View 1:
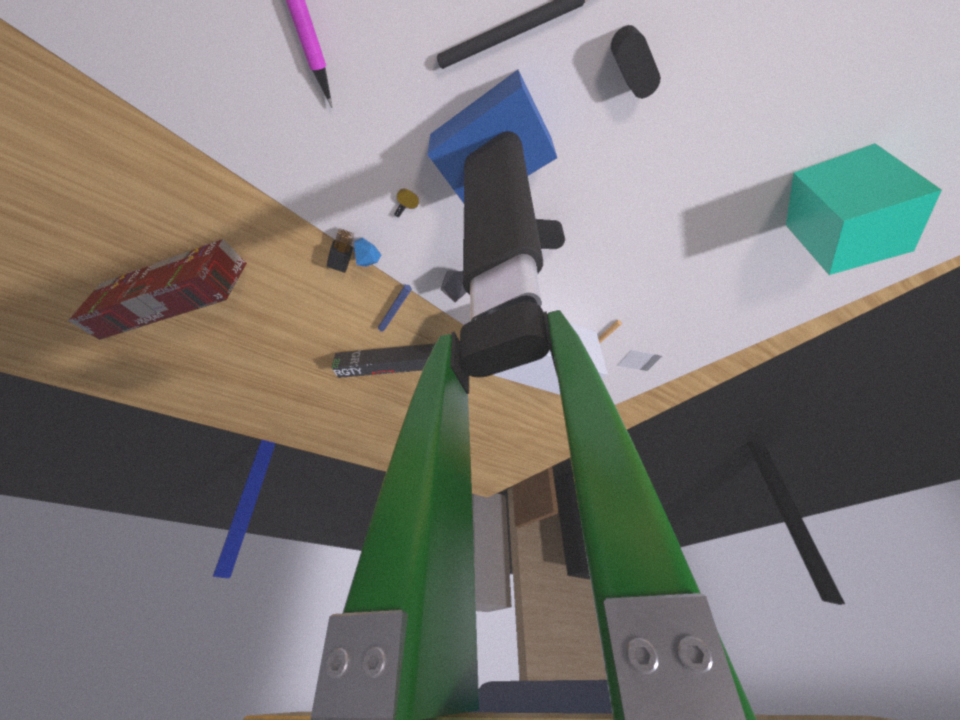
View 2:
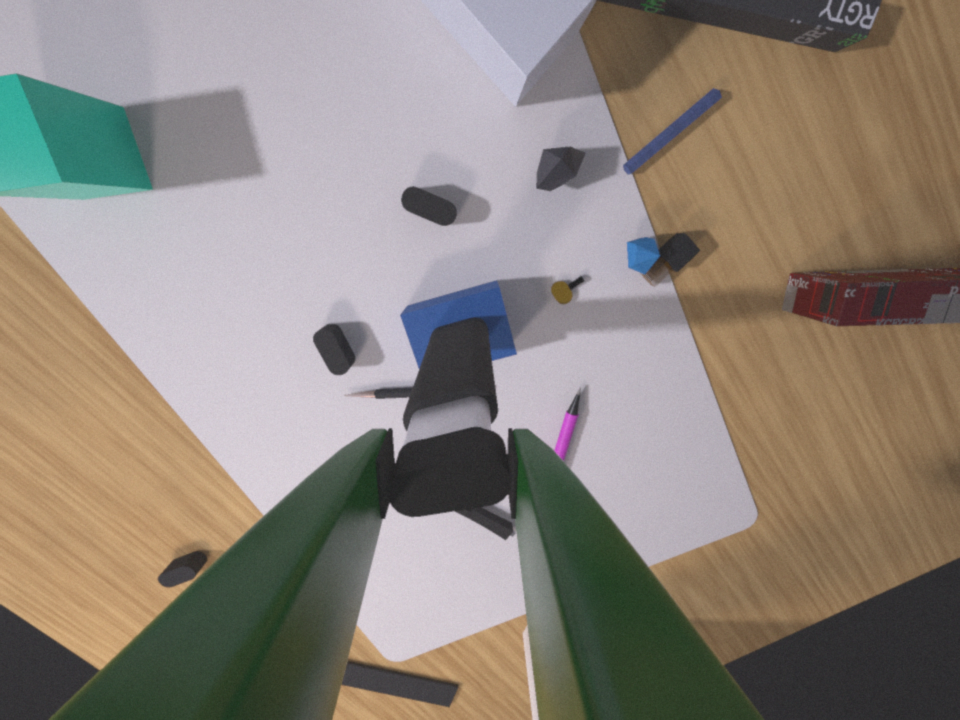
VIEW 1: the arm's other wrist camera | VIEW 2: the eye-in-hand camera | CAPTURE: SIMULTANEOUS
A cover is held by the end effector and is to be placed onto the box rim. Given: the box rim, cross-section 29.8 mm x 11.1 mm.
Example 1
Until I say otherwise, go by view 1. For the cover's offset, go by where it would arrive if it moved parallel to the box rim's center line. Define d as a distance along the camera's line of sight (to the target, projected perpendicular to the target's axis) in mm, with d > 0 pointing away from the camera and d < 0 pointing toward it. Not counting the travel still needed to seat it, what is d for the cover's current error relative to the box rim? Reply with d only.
1
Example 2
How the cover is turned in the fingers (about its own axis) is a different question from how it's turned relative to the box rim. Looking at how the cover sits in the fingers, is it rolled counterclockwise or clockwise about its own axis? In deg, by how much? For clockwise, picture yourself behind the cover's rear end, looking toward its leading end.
11° counterclockwise
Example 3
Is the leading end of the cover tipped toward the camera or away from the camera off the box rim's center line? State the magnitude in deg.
0°
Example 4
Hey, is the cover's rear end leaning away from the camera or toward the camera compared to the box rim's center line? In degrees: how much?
0°
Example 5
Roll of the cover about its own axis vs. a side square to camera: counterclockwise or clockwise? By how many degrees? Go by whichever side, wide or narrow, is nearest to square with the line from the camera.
23° counterclockwise
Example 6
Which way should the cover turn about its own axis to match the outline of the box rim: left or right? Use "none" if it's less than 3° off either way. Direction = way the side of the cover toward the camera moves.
left
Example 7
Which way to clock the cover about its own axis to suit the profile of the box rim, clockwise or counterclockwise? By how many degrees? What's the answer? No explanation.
5° counterclockwise
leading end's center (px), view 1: (501, 324)
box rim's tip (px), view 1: (505, 313)
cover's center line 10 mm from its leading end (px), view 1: (502, 344)
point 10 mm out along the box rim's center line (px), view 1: (506, 333)
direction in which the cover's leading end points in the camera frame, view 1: [-0.01, -0.77, 0.63]
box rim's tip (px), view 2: (446, 449)
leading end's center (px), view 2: (451, 455)
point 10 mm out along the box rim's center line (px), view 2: (444, 467)
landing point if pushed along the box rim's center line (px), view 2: (452, 447)
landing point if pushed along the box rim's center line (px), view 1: (500, 316)
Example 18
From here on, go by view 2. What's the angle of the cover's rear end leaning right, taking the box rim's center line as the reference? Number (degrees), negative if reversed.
0
